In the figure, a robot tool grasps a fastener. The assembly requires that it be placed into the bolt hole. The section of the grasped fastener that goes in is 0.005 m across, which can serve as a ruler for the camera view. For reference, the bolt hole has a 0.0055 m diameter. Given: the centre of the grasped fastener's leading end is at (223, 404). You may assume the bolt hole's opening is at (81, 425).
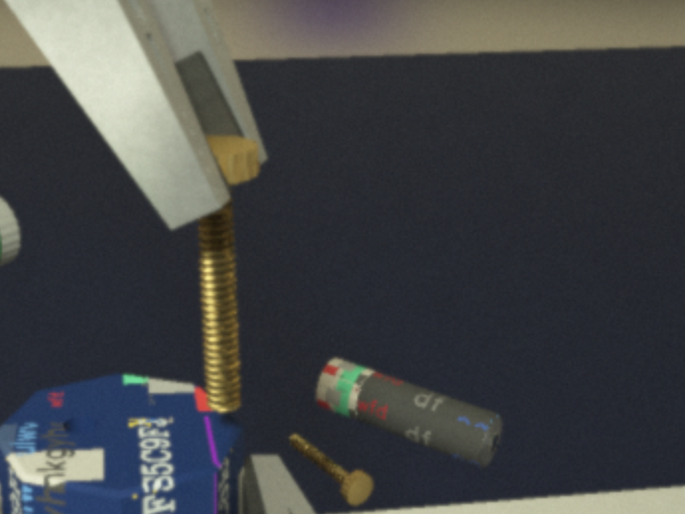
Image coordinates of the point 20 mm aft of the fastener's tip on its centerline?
(217, 273)

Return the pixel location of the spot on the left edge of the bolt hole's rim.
(63, 425)

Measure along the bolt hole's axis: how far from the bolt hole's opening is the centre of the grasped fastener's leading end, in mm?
6.4 mm

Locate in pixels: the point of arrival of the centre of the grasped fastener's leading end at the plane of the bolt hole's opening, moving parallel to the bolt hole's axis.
(223, 444)

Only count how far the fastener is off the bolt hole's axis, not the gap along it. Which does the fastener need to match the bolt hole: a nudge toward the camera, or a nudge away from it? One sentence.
It needs a nudge away from the camera.

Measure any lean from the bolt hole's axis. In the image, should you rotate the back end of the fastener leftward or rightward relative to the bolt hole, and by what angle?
Rightward, 2°

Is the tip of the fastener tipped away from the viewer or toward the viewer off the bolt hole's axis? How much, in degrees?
1 degree away

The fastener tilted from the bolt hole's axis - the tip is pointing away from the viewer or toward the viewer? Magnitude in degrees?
1 degree away
